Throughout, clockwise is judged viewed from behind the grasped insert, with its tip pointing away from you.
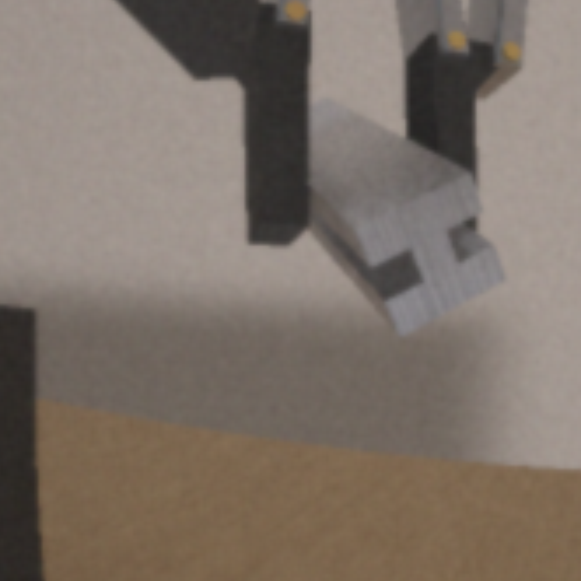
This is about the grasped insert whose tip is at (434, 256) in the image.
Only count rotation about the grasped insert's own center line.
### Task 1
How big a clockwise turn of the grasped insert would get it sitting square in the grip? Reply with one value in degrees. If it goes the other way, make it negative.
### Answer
-31

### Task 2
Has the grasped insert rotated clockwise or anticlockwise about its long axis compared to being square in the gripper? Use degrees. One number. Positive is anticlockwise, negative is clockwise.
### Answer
-31
